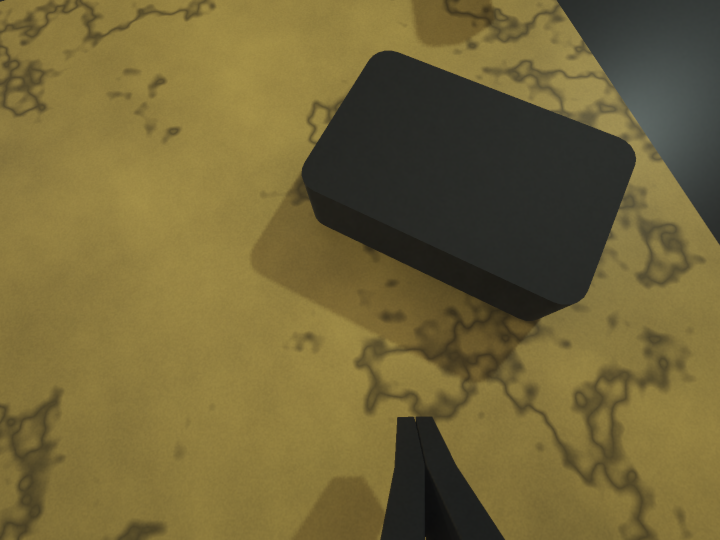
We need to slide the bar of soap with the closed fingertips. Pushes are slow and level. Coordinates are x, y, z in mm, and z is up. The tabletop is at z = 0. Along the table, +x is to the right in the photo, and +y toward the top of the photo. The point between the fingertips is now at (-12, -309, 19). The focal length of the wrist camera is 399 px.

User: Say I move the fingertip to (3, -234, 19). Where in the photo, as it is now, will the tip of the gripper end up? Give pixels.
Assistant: (453, 191)

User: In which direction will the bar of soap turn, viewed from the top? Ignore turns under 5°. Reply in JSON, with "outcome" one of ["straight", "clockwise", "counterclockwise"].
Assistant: {"outcome": "straight"}

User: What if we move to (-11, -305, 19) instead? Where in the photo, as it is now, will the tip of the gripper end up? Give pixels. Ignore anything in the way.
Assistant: (417, 432)

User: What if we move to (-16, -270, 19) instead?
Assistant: (395, 301)

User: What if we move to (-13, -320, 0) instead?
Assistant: (409, 480)

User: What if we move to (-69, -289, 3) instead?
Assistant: (230, 371)
